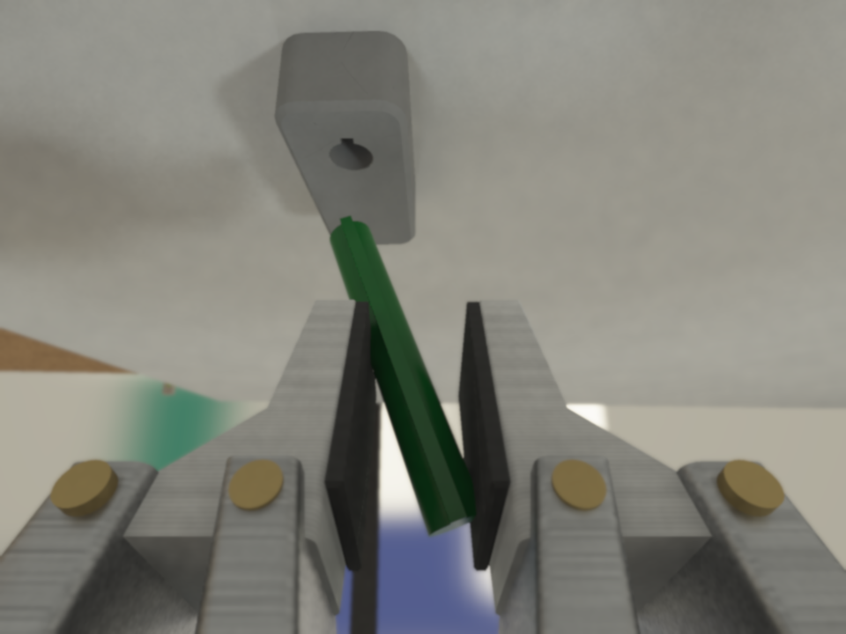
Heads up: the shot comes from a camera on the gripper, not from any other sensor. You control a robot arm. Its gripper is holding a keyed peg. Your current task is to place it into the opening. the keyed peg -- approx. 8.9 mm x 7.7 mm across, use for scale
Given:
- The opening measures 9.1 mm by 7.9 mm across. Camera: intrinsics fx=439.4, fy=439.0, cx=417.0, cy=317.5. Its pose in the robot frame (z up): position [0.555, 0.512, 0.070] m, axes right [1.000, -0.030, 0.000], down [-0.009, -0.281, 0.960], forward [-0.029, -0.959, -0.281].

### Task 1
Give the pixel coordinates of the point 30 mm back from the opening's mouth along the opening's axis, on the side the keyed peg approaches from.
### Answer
x=343, y=313
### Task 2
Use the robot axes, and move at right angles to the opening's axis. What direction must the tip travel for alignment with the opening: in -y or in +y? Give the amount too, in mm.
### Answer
+y, 3 mm
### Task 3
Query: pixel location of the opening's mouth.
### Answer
x=351, y=157
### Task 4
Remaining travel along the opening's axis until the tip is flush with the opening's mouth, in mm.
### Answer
14 mm
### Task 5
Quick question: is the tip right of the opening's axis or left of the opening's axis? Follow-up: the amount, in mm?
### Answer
right, 1 mm
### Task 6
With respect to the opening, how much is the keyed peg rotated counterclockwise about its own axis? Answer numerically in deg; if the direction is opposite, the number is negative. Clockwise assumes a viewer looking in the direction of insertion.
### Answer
-2
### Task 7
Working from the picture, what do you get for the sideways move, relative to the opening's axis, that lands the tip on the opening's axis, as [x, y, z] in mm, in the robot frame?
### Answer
[0.1, 3.1, 0.0]
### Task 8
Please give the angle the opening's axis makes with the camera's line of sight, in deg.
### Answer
54°
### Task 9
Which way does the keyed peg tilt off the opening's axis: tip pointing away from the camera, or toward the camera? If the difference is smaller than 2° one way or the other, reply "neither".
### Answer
away
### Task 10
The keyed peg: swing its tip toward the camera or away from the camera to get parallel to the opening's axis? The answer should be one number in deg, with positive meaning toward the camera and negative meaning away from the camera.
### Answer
+19
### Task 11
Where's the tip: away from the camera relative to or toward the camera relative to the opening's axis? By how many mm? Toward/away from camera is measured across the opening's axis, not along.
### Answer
away, 3 mm
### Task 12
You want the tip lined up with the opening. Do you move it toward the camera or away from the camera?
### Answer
toward
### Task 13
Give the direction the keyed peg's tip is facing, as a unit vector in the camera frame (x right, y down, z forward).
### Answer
[-0.34, -0.80, 0.50]
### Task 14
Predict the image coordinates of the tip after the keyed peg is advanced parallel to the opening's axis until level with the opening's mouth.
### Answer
x=353, y=168
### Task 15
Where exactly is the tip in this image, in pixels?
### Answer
x=350, y=236
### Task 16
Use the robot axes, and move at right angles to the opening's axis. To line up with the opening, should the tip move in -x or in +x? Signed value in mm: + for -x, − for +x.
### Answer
0
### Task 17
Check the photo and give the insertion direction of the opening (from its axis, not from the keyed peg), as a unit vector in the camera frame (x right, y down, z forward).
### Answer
[0.00, -0.96, 0.28]
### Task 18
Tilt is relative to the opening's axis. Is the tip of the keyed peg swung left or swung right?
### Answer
It's swung left.
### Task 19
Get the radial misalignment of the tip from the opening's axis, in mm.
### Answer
3 mm
